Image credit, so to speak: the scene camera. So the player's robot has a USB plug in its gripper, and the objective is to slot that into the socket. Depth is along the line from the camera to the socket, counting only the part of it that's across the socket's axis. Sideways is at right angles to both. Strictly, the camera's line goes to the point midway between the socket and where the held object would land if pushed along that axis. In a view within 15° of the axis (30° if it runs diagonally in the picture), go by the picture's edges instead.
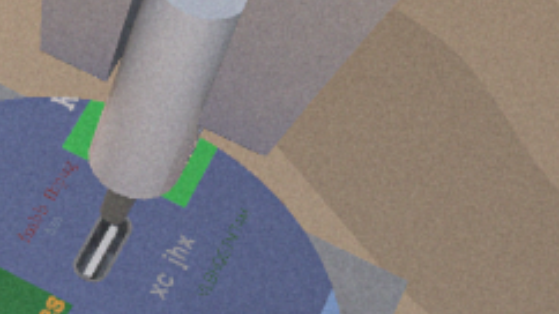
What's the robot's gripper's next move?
It's lined up and straight, so guide it straight in.
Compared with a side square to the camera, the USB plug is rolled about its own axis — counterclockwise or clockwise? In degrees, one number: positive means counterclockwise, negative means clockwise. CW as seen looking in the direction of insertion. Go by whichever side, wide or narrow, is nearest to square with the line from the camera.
-6.6
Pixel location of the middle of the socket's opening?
[102, 246]
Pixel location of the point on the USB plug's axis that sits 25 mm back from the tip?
[190, 25]
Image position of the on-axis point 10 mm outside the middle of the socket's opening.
[125, 188]
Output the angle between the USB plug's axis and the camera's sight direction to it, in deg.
37.1 deg
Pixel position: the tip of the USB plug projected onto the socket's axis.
[124, 191]
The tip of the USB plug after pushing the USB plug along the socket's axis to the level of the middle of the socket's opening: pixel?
[103, 246]
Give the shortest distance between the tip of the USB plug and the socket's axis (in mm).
0 mm
